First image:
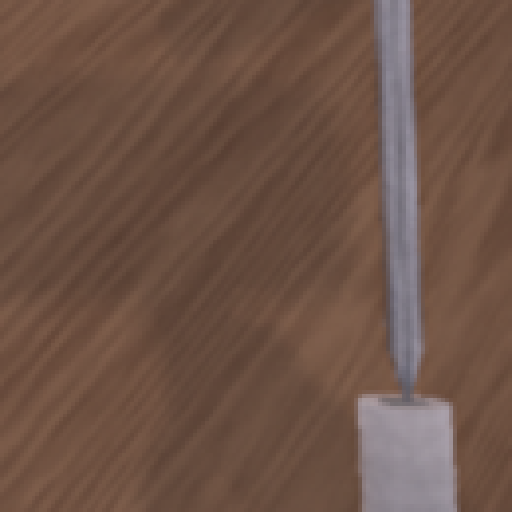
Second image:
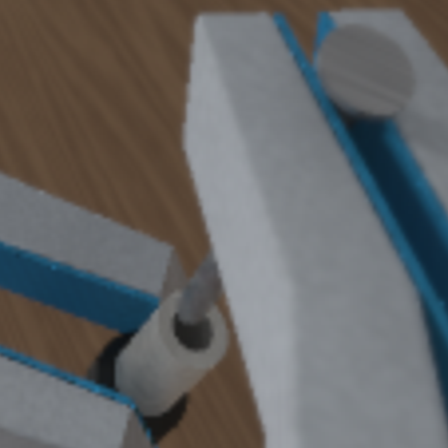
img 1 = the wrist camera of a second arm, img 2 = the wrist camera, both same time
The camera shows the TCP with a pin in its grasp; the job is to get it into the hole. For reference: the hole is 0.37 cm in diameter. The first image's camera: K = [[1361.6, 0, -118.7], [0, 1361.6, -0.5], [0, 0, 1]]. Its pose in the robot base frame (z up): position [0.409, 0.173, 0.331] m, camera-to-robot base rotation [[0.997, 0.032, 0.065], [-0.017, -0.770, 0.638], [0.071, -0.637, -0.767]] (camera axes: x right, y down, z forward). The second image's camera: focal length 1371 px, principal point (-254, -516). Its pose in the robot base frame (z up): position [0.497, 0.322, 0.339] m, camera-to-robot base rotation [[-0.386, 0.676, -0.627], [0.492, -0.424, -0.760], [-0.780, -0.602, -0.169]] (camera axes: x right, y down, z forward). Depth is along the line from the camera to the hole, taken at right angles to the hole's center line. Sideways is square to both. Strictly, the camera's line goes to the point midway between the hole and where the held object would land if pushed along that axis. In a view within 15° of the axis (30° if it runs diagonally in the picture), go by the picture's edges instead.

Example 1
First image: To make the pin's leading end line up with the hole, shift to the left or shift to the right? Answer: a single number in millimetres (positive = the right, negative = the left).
-0.2
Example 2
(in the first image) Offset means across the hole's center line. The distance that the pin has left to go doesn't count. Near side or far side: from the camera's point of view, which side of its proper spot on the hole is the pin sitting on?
Near side
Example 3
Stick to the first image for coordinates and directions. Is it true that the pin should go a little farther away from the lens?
Yes
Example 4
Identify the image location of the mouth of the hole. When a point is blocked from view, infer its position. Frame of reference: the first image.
(404, 401)
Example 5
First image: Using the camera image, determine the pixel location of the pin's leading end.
(406, 402)
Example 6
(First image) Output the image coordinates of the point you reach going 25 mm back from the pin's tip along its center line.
(393, 55)
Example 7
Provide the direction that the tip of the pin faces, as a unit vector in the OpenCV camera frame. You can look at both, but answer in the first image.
[0.00, 1.00, -0.10]
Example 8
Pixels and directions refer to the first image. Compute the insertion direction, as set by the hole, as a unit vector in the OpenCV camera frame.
[0.00, 0.99, -0.12]
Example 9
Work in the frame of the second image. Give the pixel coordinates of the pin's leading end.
(181, 319)
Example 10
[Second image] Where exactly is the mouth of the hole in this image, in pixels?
(192, 328)
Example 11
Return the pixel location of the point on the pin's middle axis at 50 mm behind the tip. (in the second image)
(334, 112)
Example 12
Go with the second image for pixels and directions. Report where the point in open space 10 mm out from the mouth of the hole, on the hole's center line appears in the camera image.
(220, 299)
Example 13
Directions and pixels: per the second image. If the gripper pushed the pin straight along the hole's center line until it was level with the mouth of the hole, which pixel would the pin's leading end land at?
(181, 320)
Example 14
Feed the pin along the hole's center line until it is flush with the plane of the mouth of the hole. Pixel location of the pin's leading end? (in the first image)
(407, 404)
